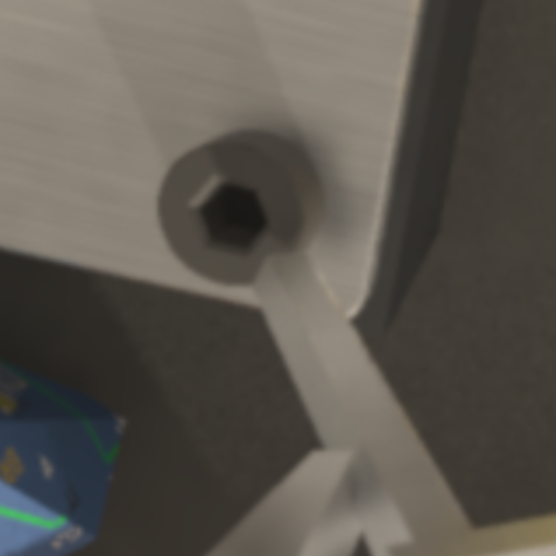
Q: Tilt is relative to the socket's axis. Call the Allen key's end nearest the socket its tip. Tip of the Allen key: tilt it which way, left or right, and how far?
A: 22° to the right

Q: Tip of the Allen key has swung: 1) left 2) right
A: 1

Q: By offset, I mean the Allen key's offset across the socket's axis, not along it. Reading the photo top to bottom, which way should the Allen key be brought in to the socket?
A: Toward the top

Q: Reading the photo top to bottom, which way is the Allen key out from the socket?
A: Toward the bottom

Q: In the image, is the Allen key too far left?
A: No

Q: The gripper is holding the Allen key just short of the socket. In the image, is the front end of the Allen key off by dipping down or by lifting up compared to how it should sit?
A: up

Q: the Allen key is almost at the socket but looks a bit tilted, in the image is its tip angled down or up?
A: its tip is angled up.

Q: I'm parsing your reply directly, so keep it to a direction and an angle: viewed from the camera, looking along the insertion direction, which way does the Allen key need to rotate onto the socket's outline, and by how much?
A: clockwise 14°

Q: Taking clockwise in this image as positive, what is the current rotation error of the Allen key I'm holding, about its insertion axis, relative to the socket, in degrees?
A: -14°

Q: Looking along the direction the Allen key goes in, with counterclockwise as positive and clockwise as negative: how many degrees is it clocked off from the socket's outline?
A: 14°
